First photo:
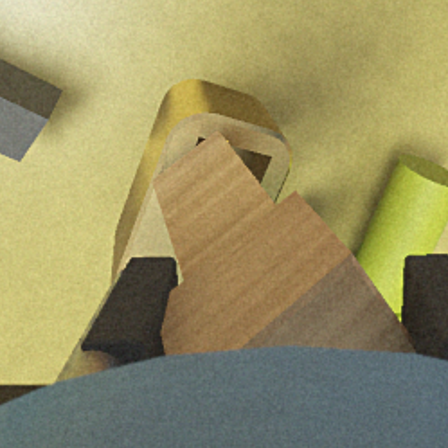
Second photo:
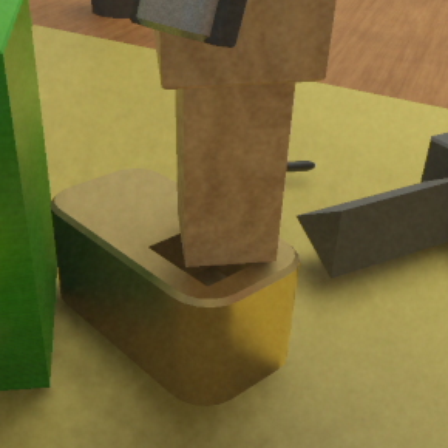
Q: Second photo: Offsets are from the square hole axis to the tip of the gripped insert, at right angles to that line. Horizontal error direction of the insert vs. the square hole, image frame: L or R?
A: R

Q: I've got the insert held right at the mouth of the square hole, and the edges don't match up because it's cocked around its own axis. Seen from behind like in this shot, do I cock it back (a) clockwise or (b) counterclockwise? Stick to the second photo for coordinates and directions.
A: b

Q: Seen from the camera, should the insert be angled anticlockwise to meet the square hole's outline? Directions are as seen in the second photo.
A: Yes

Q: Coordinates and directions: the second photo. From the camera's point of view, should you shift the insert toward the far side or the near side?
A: The near side

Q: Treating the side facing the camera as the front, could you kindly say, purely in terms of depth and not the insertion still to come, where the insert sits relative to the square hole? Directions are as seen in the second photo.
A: Behind it

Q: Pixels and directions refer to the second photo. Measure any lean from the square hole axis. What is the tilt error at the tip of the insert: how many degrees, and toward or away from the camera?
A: 7° away from the camera

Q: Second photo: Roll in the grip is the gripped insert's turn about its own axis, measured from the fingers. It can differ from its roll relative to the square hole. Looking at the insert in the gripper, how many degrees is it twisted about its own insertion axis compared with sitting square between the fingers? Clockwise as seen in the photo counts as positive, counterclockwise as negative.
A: -31°

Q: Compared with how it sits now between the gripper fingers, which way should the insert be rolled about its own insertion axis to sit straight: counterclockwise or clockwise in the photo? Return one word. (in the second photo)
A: clockwise

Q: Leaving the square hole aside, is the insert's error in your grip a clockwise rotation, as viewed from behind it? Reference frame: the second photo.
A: No
